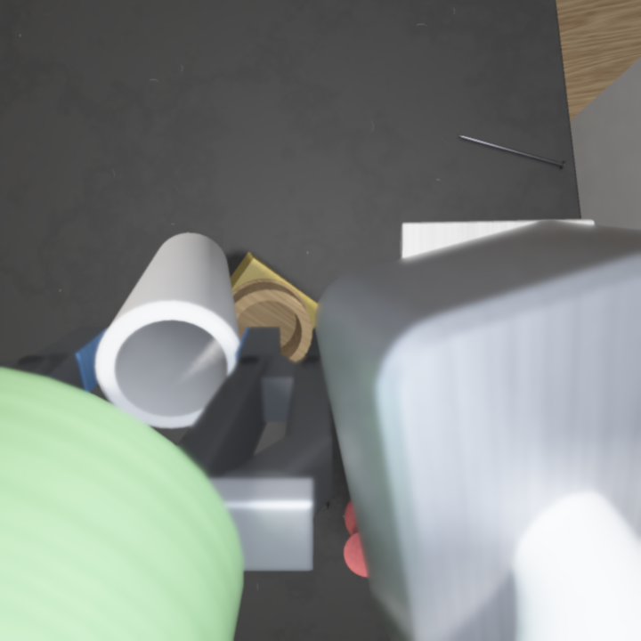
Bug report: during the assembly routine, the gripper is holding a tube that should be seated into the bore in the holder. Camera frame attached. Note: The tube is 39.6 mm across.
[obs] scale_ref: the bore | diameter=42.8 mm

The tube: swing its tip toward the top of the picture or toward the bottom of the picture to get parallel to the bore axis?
down
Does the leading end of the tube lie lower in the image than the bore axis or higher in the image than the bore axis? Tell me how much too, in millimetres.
43.1 mm higher
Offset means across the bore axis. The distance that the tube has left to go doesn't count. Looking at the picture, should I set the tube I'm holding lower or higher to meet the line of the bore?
lower
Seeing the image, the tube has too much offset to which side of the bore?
The left
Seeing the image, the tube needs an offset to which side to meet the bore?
The right
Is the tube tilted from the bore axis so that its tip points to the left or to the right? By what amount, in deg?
2.4 degrees left
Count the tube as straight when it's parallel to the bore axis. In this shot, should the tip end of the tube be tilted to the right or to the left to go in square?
It should be tilted to the right.
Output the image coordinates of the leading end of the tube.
(192, 268)
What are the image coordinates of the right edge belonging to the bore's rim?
(302, 332)
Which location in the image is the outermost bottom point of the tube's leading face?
(195, 301)
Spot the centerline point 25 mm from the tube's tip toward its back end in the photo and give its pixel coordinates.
(190, 278)
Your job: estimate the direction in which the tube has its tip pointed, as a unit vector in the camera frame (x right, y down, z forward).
[-0.24, -0.34, 0.91]
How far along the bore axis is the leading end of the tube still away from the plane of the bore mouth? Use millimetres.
4.7 mm
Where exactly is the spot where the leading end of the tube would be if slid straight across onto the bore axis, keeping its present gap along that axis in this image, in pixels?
(268, 336)
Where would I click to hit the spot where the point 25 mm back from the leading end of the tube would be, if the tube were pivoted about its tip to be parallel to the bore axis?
(187, 275)
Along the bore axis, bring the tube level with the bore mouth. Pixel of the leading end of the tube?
(192, 267)
